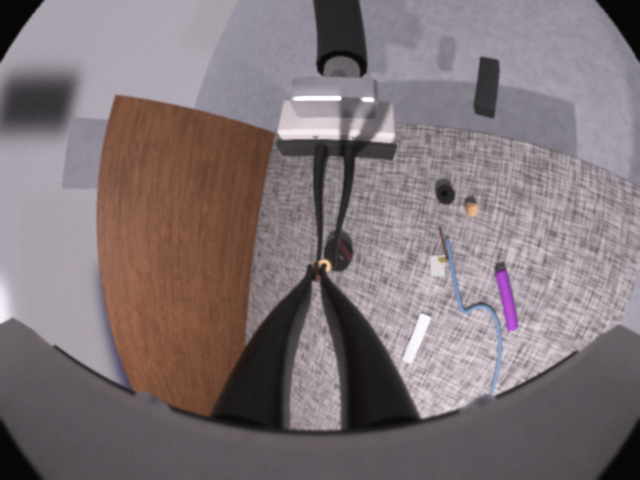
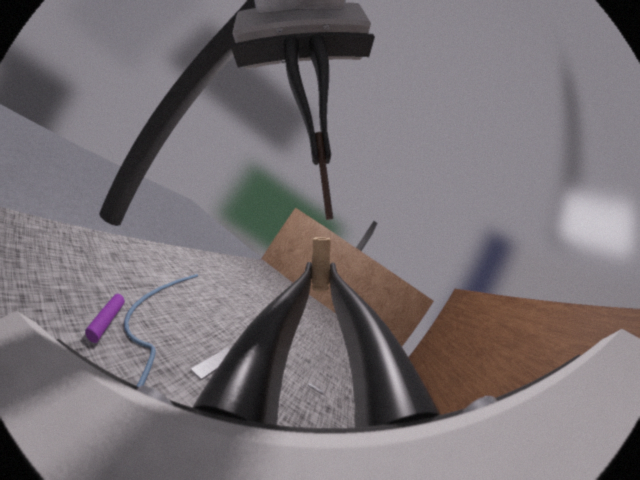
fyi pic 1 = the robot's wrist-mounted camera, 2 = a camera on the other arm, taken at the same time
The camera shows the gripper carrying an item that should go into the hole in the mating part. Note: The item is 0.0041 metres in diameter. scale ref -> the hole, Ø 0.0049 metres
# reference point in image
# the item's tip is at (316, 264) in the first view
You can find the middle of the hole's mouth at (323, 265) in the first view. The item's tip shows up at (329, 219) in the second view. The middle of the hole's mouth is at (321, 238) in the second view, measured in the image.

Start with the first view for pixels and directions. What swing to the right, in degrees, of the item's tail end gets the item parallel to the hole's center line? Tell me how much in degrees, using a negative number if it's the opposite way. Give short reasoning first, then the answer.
Leading end at (316, 264)
30 mm back along its center line: (316, 271)
If it were straight, that would be at (309, 265)
The difference has a component of 7.0 px to the right
At about 1.73 px/mm, that's 7.0 / 1.73 = 4.0 mm
Its tail end leans asin(4.0 / 30) = 8° that way, so its leading end points to the left
=> -8

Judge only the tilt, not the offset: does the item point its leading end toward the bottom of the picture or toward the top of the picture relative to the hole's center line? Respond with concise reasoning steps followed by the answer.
Leading end at (316, 264)
30 mm back along its center line: (316, 271)
If it were straight, that would be at (309, 265)
The difference has a component of 6.0 px toward the bottom of the picture
At about 1.75 px/mm, that's 6.0 / 1.75 = 3.4 mm
Its tail end leans asin(3.4 / 30) = 7° that way, so its leading end points toward the top of the picture
=> up
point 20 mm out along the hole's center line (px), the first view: (320, 266)
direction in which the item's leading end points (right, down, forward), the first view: [-0.01, -0.03, 1.00]
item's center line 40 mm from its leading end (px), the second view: (320, 148)
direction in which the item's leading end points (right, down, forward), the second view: [0.12, 0.99, 0.02]
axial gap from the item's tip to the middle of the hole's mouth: 10.4 mm
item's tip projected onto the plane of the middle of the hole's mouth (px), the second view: (329, 238)
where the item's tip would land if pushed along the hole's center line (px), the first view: (318, 263)

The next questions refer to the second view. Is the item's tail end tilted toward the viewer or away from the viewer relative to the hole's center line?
away

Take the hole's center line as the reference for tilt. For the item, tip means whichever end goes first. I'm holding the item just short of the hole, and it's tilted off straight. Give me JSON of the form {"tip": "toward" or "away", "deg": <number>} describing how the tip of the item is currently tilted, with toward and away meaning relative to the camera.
{"tip": "toward", "deg": 6}
